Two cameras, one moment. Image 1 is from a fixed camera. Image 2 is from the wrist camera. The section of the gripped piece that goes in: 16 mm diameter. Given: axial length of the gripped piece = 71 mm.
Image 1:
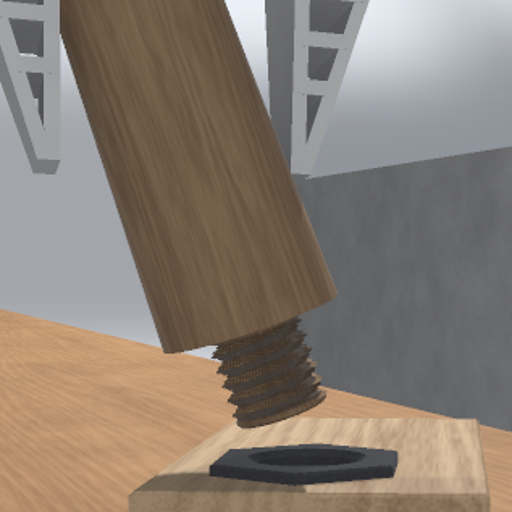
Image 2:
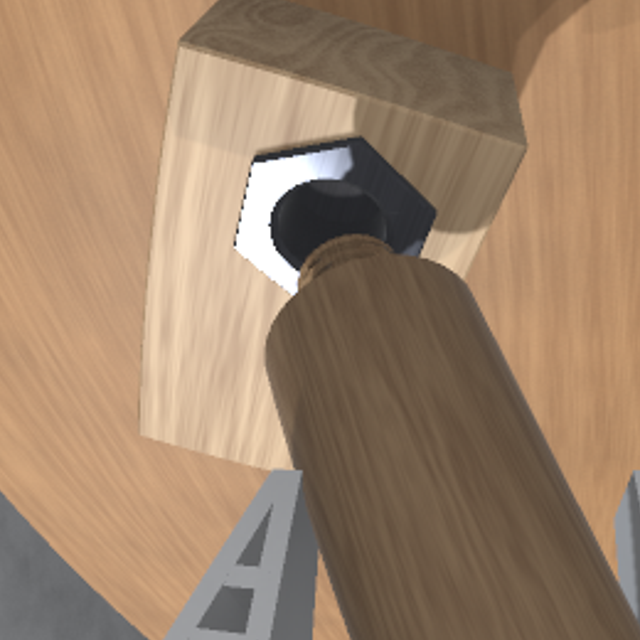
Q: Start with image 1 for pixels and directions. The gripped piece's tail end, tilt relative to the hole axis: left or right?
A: Left
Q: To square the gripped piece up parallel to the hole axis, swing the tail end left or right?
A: Right
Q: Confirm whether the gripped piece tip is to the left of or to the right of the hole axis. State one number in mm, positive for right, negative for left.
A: -3.9
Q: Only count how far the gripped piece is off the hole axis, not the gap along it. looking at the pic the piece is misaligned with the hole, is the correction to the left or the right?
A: to the right
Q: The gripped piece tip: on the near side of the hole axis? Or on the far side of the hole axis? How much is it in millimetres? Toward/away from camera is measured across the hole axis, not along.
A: Far side, 1.9 mm
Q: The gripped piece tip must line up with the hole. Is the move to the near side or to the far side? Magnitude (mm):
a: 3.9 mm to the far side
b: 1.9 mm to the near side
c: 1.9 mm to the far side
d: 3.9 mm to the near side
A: b
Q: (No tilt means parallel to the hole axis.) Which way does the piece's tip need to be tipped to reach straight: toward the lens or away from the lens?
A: Toward the lens, by 4°.
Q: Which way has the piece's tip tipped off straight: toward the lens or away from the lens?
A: Away from the lens, by 4°.
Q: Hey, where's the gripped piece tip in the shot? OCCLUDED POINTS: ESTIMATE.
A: [282, 412]
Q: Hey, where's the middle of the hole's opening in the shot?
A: [307, 457]
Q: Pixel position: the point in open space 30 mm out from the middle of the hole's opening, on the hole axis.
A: [305, 271]
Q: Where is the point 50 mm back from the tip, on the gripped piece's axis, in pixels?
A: [175, 110]
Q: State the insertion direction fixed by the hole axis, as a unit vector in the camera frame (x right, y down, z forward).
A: [-0.01, 0.99, 0.13]
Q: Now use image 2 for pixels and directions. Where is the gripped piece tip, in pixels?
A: [348, 276]
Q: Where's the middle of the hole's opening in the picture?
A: [330, 233]
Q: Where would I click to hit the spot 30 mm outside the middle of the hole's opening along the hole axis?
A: [299, 375]
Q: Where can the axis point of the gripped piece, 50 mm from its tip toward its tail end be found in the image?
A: [465, 571]
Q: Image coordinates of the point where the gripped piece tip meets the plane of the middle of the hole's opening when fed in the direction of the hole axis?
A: [353, 247]
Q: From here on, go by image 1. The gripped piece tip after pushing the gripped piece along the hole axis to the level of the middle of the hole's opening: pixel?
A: [283, 455]
